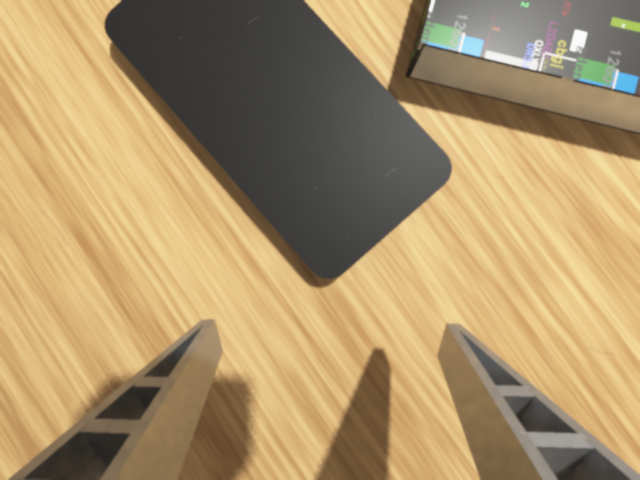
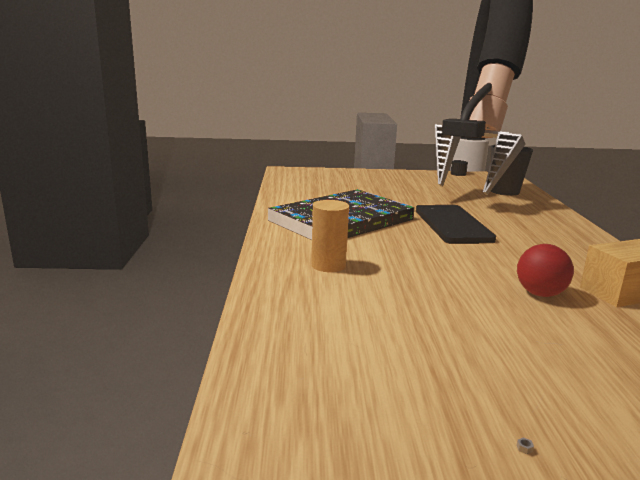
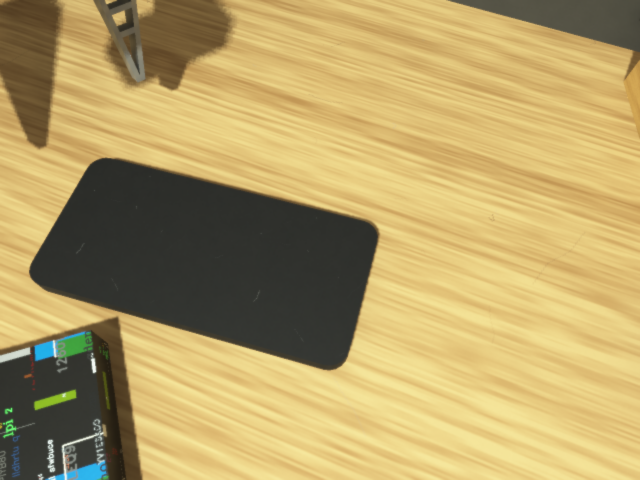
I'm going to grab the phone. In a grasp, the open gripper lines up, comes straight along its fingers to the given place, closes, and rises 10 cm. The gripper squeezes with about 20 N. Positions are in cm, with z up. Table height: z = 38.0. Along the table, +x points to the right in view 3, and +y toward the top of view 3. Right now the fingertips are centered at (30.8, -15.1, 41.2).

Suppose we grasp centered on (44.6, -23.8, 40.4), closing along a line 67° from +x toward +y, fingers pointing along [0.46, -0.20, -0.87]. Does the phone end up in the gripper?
No
